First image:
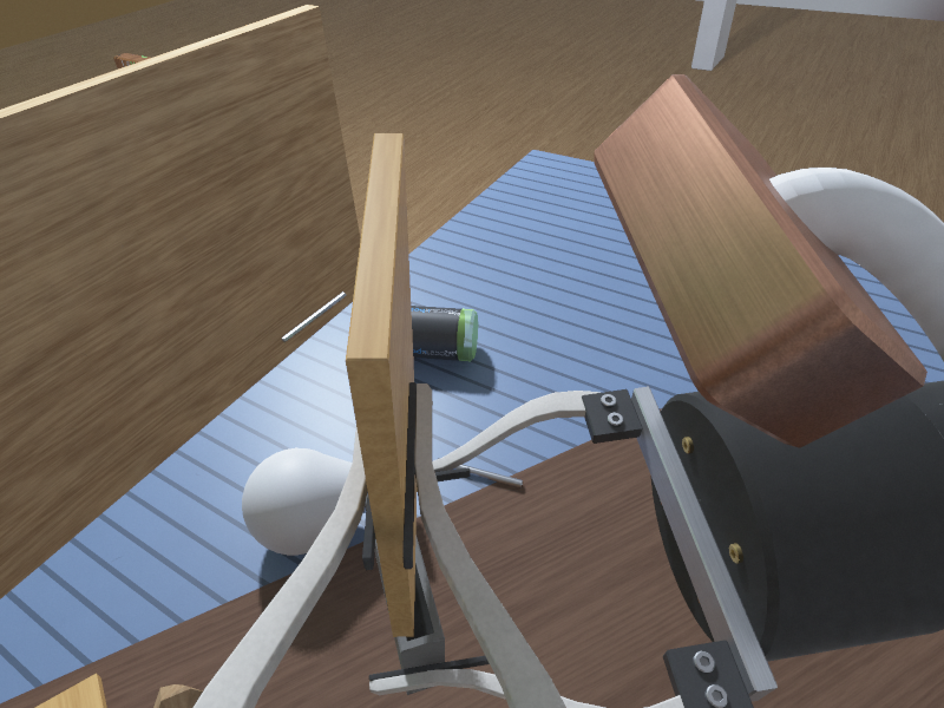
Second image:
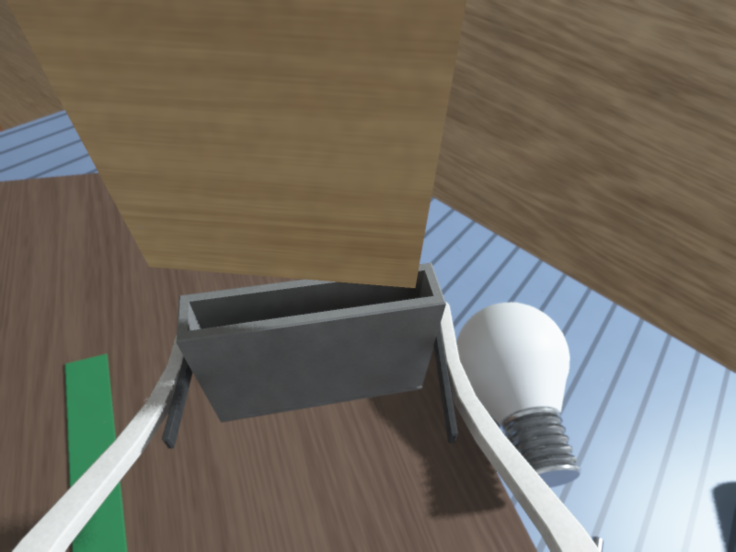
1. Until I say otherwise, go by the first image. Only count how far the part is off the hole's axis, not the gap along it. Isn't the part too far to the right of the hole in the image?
Yes
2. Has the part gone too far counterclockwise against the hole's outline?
No
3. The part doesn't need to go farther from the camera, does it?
Yes, it does.
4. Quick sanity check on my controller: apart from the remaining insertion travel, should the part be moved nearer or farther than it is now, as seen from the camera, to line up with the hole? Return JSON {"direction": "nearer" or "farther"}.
{"direction": "farther"}
